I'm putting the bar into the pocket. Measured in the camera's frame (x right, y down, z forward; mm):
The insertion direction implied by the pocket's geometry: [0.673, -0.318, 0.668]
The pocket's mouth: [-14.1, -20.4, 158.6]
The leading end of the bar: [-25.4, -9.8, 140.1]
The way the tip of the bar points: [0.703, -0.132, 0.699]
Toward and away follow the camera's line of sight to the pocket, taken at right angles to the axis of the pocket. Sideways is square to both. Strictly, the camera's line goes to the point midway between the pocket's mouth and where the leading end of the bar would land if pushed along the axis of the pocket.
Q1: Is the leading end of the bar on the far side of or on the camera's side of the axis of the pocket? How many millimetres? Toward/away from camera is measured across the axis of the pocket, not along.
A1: 4.8 mm to the camera's side
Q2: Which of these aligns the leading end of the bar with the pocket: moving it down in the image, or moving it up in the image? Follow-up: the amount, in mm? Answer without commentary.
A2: 3.9 mm up
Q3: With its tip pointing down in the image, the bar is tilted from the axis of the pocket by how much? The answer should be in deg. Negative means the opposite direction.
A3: 11
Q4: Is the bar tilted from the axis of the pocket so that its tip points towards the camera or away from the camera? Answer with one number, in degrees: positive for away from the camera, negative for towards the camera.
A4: 1
